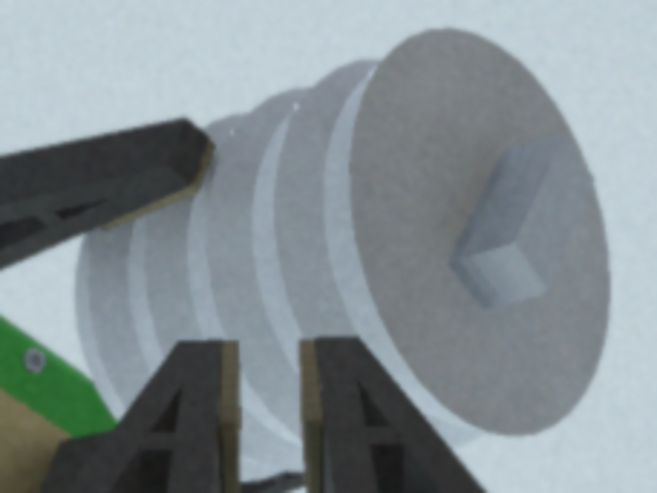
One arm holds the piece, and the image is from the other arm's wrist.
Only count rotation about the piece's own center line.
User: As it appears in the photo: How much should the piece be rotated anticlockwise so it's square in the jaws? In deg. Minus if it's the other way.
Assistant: 12
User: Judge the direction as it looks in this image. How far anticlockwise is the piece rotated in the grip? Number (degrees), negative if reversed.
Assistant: -12
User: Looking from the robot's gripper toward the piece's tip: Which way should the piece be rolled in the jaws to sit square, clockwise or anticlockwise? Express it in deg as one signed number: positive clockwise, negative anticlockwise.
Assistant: 12
